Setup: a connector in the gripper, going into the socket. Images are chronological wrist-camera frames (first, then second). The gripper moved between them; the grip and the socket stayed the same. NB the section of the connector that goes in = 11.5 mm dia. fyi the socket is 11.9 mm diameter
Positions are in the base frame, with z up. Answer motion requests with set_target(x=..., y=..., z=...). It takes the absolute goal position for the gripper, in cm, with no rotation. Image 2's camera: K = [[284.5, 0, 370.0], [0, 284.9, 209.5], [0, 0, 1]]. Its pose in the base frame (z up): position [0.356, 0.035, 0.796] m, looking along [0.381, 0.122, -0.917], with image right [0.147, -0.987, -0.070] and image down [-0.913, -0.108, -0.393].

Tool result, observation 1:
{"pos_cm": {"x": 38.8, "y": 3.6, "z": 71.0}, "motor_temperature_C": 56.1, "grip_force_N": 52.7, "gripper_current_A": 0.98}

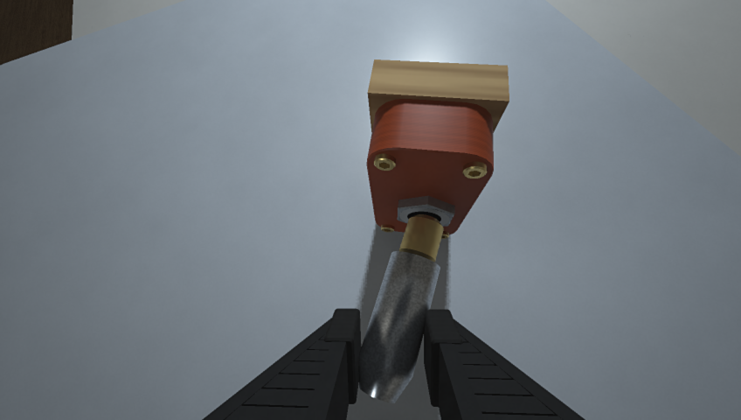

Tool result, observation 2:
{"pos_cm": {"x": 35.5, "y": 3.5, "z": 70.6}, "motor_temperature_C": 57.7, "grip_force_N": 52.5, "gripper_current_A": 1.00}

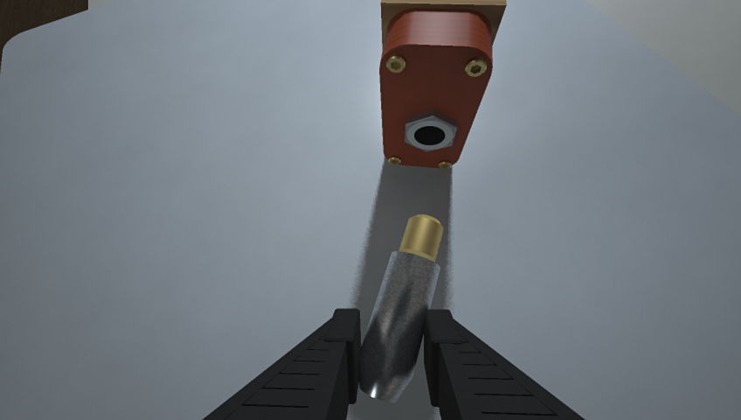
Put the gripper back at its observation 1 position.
set_target(x=38.8, y=3.6, z=71.0)

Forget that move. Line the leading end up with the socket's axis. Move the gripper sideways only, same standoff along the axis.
set_target(x=35.5, y=3.6, z=70.1)
